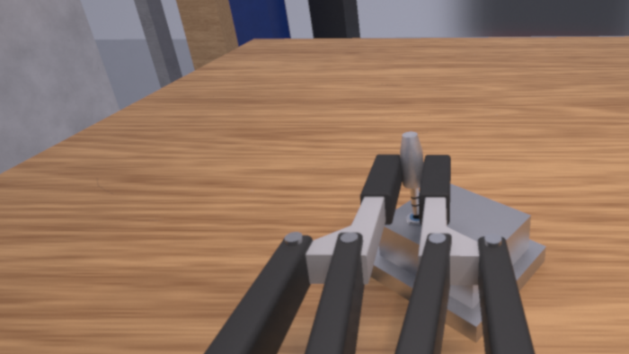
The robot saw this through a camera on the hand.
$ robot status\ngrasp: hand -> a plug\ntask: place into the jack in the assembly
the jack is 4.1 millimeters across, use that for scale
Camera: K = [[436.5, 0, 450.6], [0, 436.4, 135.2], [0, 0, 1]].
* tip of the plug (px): [416, 213]
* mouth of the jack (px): [417, 216]
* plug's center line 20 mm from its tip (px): [412, 169]
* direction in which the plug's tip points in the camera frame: [0.04, 0.93, 0.38]
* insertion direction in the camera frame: [0.01, 0.90, 0.43]
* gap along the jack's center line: 3 mm
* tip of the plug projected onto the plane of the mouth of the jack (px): [416, 220]
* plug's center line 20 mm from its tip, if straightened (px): [414, 171]
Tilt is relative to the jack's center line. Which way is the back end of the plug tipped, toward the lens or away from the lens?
Away from the lens
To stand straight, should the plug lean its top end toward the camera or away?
toward
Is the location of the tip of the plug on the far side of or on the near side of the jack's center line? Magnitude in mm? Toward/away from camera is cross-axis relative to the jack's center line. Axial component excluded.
3 mm to the near side
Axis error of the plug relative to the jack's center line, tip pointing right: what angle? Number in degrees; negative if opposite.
2
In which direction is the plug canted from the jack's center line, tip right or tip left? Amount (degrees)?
2° right
